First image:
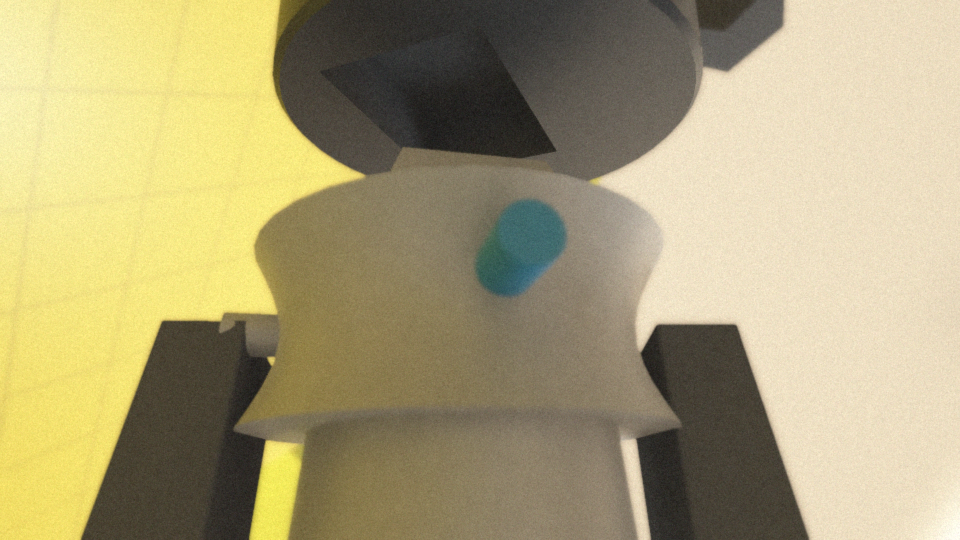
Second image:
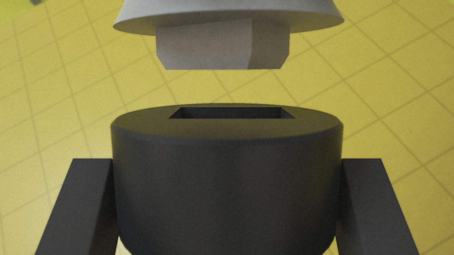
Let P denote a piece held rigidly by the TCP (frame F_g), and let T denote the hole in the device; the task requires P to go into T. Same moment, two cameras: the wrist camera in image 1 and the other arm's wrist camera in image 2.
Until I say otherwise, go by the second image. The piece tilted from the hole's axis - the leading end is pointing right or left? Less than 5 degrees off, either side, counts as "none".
none

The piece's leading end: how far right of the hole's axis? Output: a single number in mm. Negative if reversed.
-2

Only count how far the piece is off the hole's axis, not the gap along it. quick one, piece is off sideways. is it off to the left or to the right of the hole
to the left

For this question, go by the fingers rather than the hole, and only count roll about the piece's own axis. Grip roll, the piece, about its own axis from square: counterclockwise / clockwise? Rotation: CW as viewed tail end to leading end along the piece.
Clockwise

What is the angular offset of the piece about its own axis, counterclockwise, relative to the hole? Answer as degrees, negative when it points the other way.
-35

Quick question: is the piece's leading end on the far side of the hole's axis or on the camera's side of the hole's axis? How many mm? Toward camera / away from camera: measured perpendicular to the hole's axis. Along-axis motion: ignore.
0 mm

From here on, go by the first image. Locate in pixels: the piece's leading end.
[456, 198]

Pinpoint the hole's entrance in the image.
[450, 115]

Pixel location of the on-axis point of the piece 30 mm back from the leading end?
[455, 434]

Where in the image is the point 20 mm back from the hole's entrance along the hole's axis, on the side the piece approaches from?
[448, 256]

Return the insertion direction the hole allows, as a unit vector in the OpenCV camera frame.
[0.00, -0.95, 0.32]

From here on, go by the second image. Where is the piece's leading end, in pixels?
[222, 69]

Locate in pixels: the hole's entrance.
[231, 112]

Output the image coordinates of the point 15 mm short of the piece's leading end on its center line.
[222, 7]

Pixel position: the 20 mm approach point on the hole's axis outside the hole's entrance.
[231, 33]

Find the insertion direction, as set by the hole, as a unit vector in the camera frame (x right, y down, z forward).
[0.00, 0.98, 0.19]

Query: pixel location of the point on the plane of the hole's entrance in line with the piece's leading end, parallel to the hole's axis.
[222, 112]

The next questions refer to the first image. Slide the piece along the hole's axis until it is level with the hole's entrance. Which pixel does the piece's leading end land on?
[457, 123]
